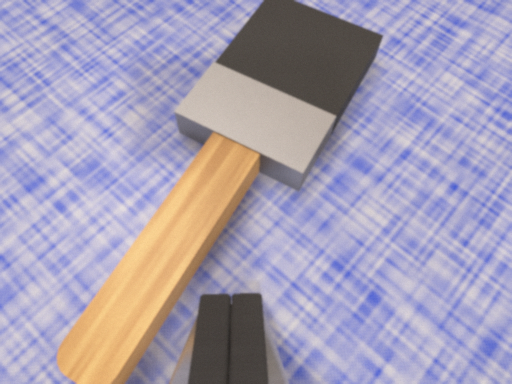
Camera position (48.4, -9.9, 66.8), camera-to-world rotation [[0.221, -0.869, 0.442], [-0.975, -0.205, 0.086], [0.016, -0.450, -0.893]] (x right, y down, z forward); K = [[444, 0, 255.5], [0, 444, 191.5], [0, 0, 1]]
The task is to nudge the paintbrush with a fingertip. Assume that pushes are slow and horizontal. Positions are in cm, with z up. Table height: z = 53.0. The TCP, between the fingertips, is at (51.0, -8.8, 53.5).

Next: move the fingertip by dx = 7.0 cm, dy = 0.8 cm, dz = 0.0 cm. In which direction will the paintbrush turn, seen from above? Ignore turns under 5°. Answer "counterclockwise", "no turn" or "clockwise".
no turn

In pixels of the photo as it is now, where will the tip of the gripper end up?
(257, 115)

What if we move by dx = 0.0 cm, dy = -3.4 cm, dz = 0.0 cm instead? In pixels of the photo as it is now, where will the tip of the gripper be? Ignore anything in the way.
(345, 335)

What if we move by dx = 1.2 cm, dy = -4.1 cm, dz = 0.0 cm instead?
(374, 300)
